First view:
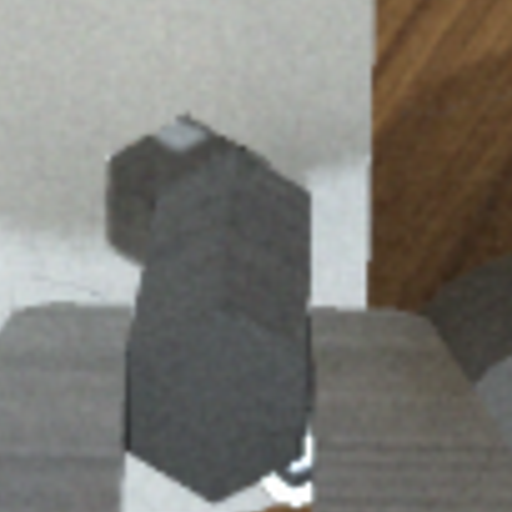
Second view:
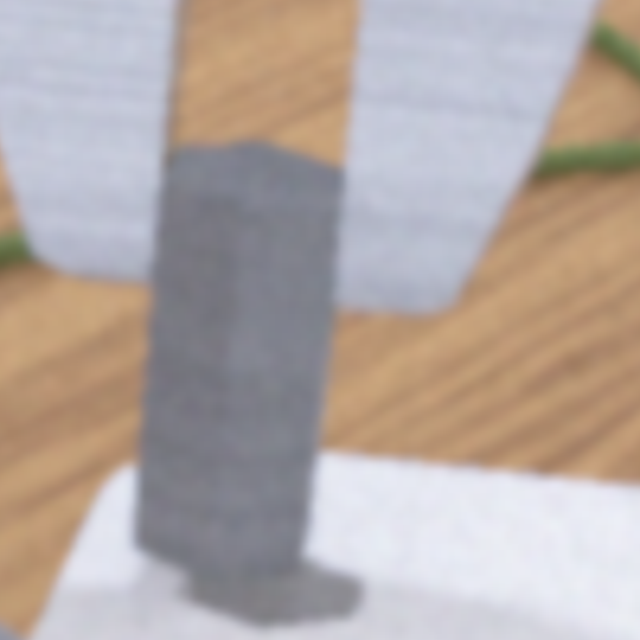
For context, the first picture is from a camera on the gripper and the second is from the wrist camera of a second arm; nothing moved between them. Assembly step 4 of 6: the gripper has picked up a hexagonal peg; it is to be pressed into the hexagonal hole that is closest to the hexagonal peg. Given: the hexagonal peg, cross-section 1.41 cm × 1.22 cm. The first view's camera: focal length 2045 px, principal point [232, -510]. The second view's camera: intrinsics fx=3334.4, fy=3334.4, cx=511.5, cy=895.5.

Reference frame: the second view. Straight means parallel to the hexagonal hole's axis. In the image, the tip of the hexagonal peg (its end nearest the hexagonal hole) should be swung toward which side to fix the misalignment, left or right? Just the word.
right

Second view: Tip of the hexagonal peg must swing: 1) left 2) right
2

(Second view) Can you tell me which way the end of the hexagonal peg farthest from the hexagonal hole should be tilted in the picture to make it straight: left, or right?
Left

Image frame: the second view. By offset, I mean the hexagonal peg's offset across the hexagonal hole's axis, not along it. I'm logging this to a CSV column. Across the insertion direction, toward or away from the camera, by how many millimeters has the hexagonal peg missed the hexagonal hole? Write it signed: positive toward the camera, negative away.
-1.6

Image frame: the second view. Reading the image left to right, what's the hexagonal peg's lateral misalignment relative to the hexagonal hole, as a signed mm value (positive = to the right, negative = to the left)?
-3.9 mm
